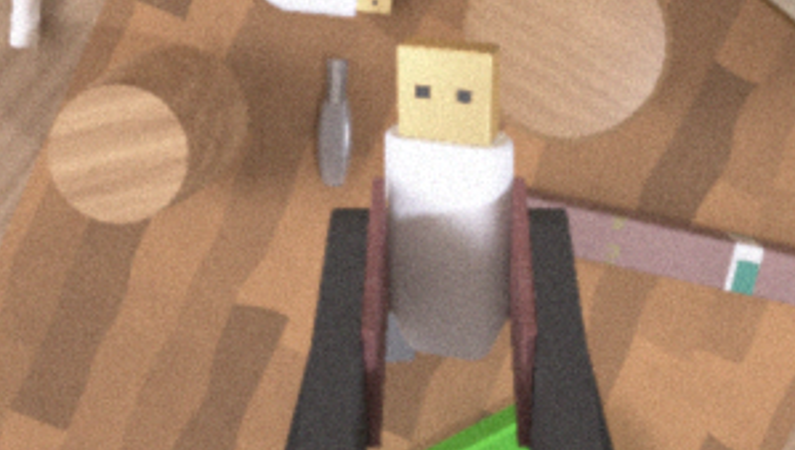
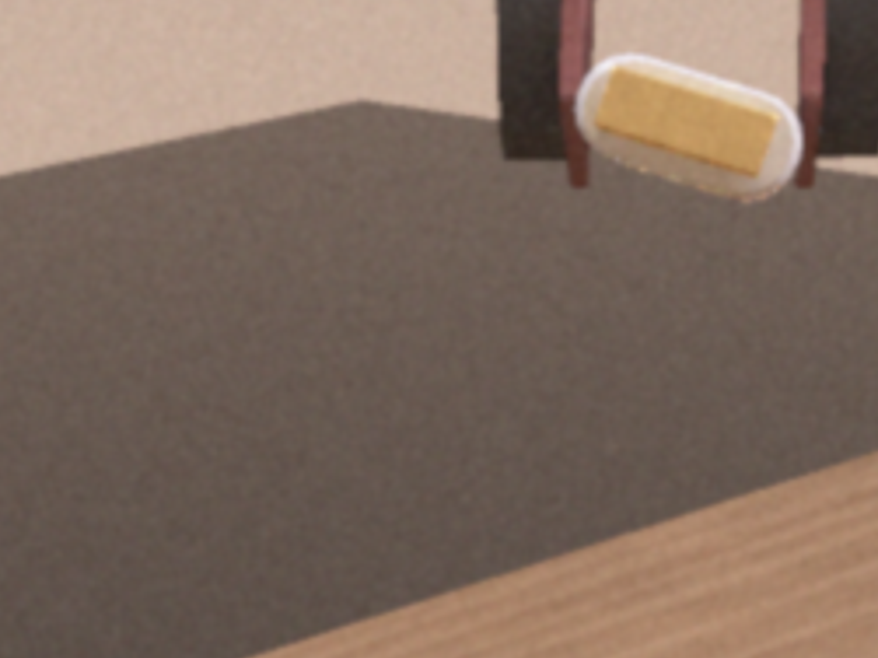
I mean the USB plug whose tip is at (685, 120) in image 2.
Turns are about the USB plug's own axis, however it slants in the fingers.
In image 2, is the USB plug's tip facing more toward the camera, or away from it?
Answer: toward
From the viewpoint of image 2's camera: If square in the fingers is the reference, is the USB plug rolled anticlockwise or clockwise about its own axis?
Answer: clockwise
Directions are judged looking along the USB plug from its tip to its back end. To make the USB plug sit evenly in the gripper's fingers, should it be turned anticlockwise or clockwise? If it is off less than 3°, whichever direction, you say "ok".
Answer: anticlockwise
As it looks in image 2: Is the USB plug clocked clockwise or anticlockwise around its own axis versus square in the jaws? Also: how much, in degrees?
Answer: clockwise, 18°
